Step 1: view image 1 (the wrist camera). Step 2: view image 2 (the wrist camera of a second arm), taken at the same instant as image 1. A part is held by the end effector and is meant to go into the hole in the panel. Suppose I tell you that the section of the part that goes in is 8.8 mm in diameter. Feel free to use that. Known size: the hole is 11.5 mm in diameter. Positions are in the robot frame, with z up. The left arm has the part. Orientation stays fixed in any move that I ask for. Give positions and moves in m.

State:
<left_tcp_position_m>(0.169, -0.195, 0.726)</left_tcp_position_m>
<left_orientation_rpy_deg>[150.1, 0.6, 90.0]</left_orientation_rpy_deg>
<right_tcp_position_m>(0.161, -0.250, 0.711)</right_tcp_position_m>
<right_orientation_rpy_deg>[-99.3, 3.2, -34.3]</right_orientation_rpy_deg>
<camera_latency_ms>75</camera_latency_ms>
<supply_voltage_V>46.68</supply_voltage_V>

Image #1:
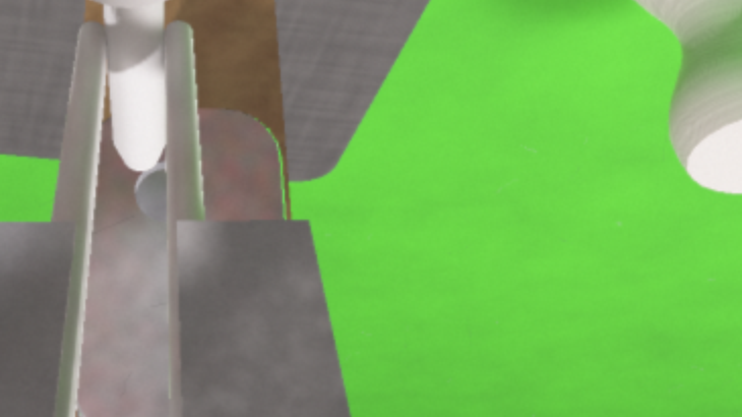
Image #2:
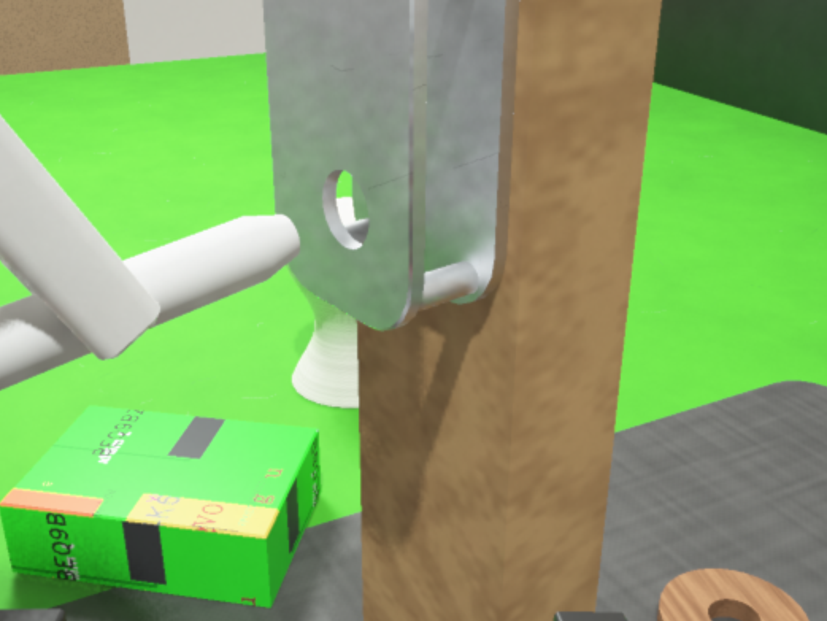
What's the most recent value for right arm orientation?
[-99.3, 3.2, -34.3]
